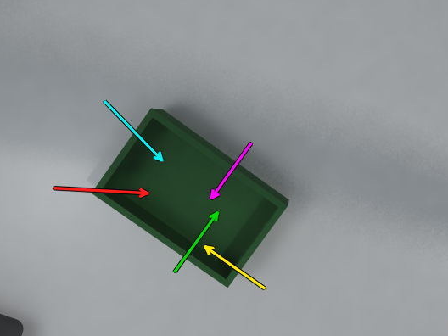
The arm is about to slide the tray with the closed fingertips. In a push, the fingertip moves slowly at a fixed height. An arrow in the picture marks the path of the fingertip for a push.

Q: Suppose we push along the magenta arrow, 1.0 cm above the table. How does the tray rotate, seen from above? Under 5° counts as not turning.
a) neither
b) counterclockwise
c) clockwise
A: c
